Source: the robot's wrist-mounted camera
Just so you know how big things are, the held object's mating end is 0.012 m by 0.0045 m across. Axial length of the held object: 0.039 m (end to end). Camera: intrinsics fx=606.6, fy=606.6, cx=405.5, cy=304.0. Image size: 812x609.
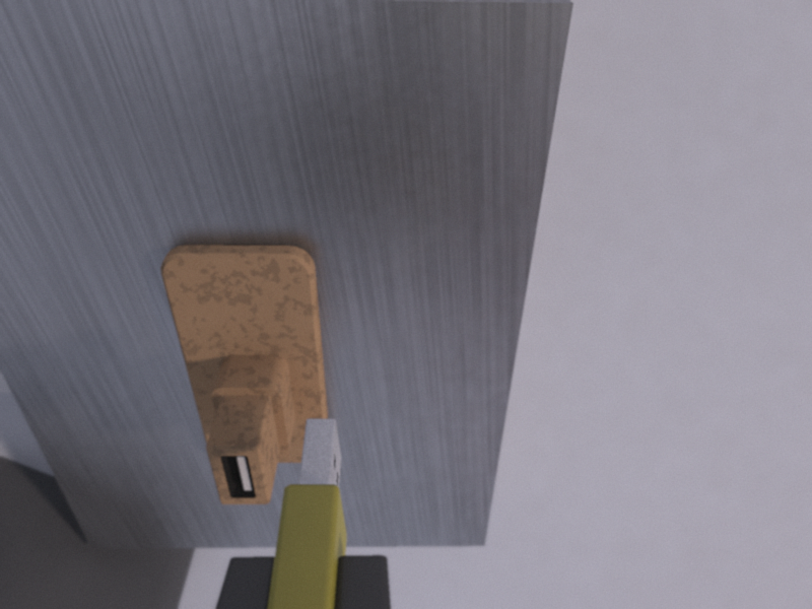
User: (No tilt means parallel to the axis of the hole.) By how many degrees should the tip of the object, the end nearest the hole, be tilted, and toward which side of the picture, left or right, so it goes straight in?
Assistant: 2° to the right
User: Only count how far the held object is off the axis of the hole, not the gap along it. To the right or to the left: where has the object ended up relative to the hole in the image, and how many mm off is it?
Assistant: To the right, 13.1 mm
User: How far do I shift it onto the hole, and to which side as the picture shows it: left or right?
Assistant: 13.1 mm to the left
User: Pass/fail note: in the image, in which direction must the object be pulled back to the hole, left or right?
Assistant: Left
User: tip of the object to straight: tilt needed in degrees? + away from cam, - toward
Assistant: +10°
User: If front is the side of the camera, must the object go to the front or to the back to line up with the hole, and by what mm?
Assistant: To the back, 22.1 mm.
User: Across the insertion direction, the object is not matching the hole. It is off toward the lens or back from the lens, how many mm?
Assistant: Toward the lens, 22.1 mm.
